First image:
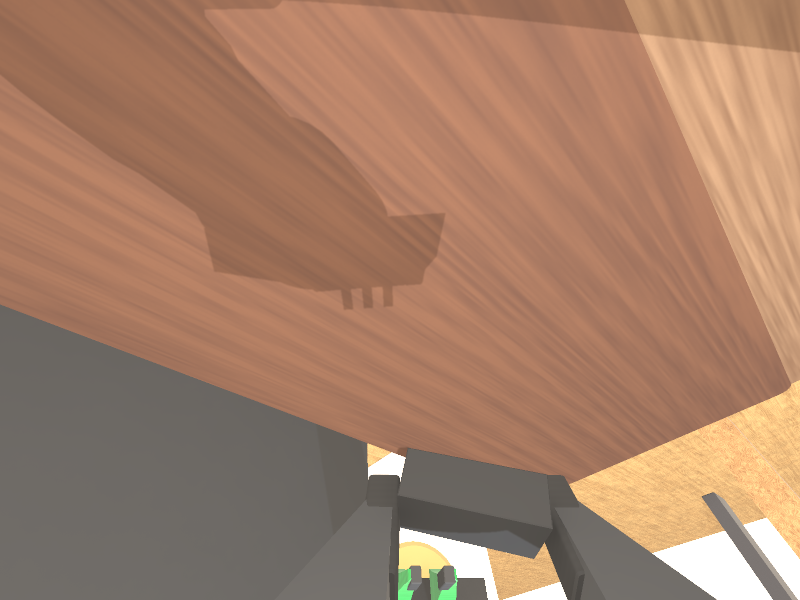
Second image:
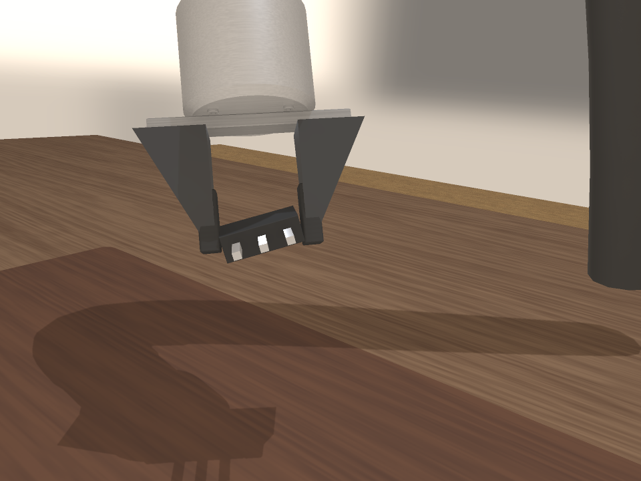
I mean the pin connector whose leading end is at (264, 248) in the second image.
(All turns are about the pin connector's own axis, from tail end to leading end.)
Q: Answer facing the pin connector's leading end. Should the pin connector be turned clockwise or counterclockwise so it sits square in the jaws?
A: clockwise
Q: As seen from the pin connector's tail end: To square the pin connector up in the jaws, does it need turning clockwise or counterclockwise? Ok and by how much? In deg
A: 12° counterclockwise
